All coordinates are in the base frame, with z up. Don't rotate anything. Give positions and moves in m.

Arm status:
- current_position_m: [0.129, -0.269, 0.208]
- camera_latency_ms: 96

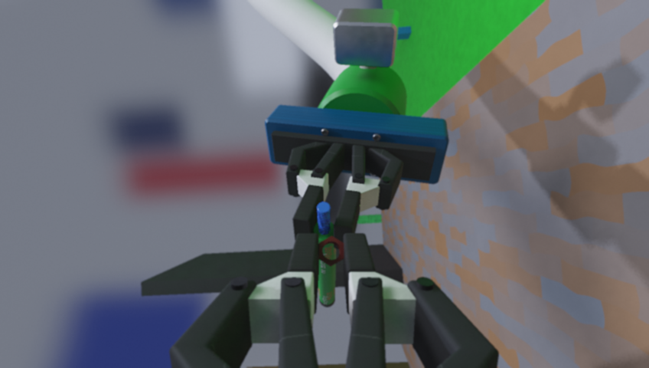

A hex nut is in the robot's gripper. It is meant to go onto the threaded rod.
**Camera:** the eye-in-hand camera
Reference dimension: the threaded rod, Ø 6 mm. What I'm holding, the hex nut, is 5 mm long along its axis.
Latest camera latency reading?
96 ms
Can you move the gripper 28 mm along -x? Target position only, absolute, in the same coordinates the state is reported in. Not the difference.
[0.101, -0.269, 0.208]
